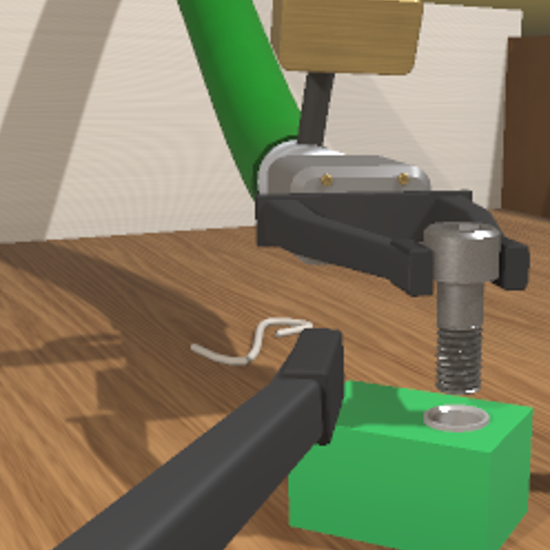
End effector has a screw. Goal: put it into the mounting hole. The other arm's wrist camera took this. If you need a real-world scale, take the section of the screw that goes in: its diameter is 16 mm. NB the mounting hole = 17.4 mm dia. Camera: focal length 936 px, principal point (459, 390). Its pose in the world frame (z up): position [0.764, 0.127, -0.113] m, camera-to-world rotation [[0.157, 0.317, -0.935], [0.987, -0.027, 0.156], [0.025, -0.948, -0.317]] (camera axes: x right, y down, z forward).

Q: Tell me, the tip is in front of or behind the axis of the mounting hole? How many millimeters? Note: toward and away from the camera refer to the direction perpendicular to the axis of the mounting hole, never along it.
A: Can't tell exactly from this view: probably between 2.0 mm in front and 7.0 mm behind. A closer look or another angle would help.
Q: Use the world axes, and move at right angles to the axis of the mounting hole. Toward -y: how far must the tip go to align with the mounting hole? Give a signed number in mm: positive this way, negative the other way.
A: +0.5
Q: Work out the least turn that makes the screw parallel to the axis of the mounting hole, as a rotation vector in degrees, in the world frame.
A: [0, 0, 0]
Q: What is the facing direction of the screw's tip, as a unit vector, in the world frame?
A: [-0.01, 0.00, -1.00]
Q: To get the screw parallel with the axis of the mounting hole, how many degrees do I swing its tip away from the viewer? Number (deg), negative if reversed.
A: -0.3
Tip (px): (458, 388)
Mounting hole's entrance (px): (456, 415)
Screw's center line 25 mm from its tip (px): (459, 317)
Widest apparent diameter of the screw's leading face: 42 px
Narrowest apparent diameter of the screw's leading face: 14 px
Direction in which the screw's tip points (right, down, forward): [-0.02, 0.95, 0.32]
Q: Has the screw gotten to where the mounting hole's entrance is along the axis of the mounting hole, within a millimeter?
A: No
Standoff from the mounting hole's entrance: 9.8 mm
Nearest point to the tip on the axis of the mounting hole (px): (457, 388)
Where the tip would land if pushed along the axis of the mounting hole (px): (457, 415)
